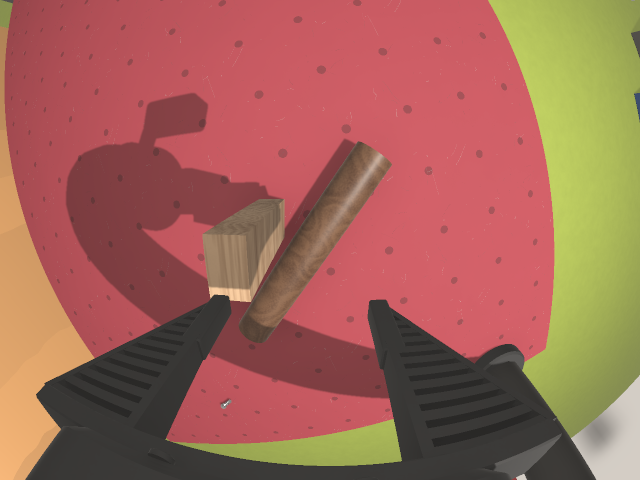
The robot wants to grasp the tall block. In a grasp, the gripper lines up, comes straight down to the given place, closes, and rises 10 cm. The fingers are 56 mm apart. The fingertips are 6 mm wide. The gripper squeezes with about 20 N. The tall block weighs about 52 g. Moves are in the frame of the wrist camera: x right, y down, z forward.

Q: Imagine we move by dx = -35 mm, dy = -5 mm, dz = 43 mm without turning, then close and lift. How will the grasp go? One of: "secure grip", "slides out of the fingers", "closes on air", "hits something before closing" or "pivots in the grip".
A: secure grip
